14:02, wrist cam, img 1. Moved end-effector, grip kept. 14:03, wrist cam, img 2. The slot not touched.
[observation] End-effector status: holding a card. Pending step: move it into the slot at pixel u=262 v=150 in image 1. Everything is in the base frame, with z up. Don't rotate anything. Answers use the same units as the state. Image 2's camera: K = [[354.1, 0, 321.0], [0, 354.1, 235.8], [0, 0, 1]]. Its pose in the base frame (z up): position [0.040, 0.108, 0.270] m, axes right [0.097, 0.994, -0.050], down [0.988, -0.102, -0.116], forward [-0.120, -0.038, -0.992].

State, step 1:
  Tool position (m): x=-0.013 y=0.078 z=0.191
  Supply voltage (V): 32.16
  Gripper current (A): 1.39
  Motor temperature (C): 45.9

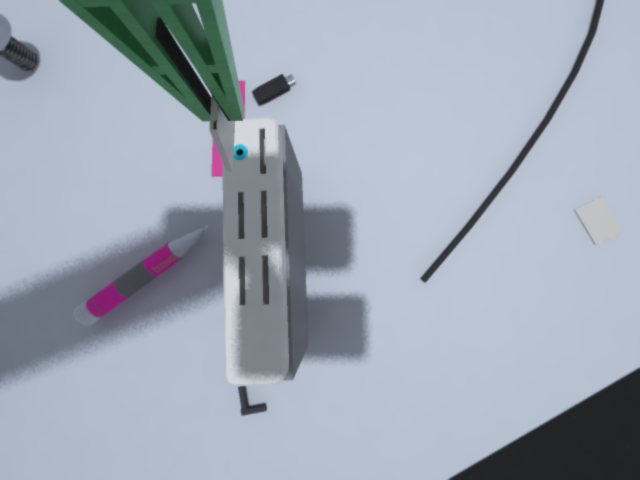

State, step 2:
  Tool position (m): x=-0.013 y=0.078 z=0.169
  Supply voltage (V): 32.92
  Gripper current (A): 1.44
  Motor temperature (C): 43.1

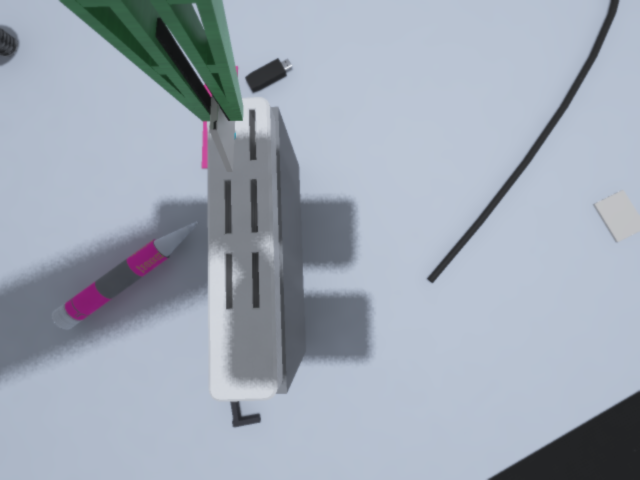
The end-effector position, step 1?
x=-0.013 y=0.078 z=0.191

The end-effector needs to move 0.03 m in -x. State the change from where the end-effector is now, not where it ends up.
x=-0.030 y=0.000 z=0.000
